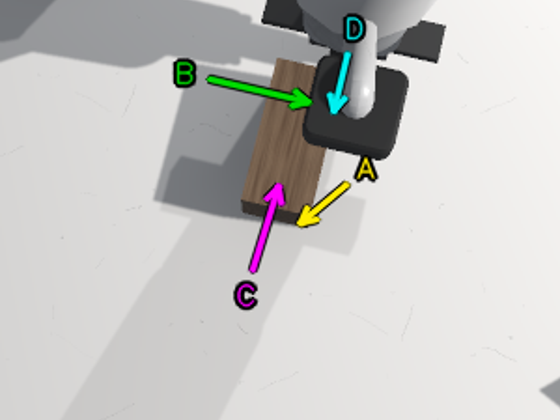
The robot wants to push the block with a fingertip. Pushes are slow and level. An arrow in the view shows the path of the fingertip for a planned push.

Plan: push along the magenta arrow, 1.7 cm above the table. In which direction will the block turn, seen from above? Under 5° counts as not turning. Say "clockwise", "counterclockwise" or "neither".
neither

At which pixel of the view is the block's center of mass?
(292, 143)

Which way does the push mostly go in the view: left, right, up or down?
up

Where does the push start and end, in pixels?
From (252, 269) to (278, 186)
